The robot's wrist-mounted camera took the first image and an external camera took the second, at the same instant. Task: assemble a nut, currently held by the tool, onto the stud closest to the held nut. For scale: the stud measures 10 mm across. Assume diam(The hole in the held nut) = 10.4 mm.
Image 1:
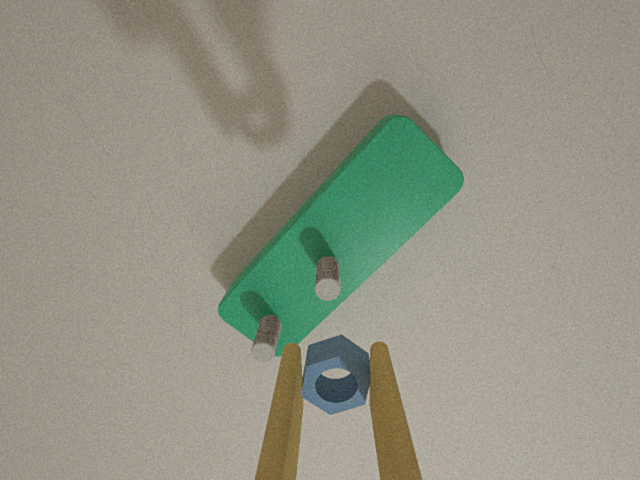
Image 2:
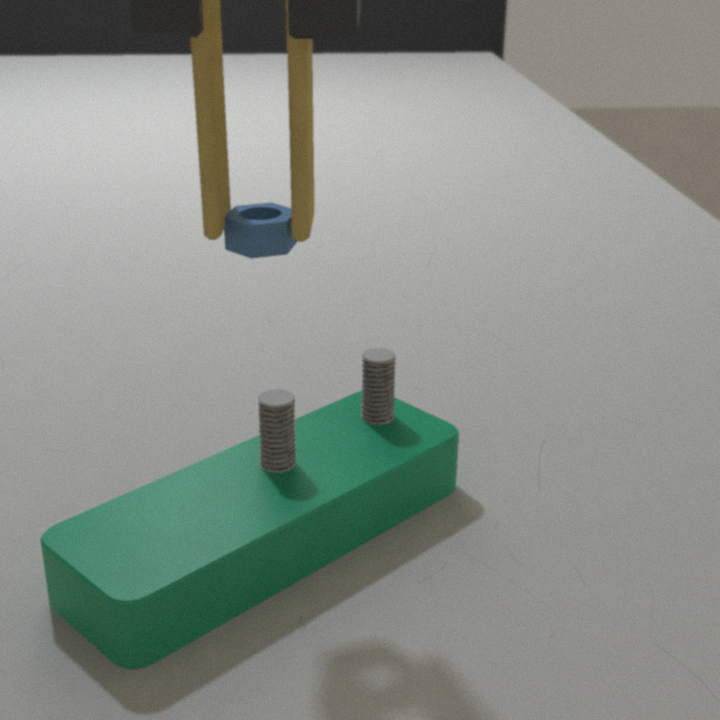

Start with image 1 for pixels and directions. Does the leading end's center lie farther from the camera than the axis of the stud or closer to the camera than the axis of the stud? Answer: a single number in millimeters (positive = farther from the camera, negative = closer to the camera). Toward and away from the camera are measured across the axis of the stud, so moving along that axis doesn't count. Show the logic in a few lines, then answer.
Image 1: leading end at [335, 362], stud at [327, 289]
Image 2: leading end at [262, 246], stud at [276, 396]
Let g be the gap along the axis, d the offset away from image 1's camera, and s the offset to the right in image 1
s ≈ 2.6 mm
In image 1 it looks 19.1 mm out along the axis: 0.48 g + 0.88 d - 0.02 s = 19.1
In image 2 it looks 37.4 mm out along the axis: 0.89 g + 0.46 d + 0.06 s = 37.4
Solving: g = 42.6 mm, d = -1.5 mm
Answer: -1.5
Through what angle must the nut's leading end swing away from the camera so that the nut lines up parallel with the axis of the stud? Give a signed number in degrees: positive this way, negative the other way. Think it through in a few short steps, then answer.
If it were straight, the nut would be seen about 39° from end-on
It's seen about 39° from end-on
Its back end leans 39 - 39 = 0°
Answer: 0
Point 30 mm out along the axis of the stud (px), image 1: [326, 337]
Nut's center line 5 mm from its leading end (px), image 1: [335, 375]
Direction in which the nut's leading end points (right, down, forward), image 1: [-0.01, -0.33, 0.94]
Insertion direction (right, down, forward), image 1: [0.01, -0.34, 0.94]
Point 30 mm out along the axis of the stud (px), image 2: [273, 291]
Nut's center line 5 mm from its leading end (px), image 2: [261, 227]
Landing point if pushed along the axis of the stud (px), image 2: [266, 398]
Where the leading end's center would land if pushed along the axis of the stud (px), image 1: [334, 287]
